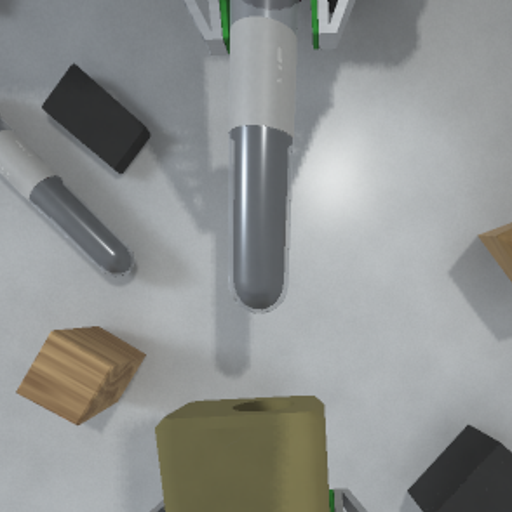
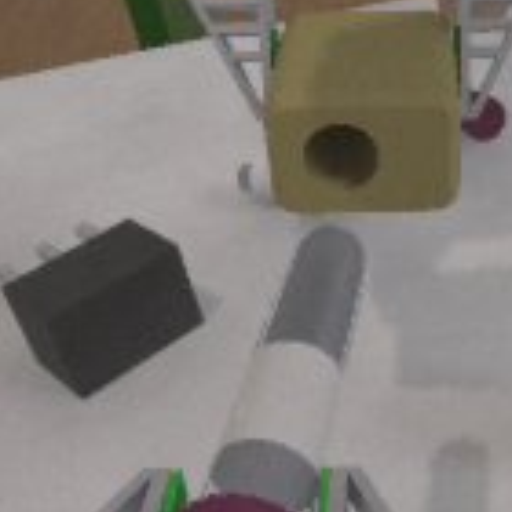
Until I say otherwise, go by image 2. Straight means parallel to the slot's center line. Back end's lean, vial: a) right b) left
b
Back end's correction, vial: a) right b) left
a
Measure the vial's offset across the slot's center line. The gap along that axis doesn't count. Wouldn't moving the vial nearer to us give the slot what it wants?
Yes
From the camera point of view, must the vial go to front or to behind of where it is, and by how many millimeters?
To front, 3 mm
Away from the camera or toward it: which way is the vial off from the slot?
away
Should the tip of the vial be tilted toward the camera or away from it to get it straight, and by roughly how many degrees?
Toward the camera, 2°
